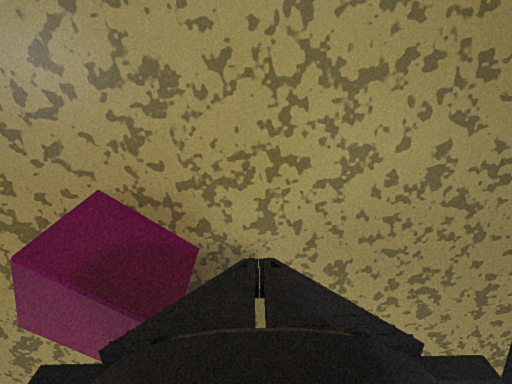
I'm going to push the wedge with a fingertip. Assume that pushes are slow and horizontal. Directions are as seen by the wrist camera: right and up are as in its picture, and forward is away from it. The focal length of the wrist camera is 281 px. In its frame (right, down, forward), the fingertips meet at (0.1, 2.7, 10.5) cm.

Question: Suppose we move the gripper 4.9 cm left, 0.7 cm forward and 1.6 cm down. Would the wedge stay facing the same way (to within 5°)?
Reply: Yes.
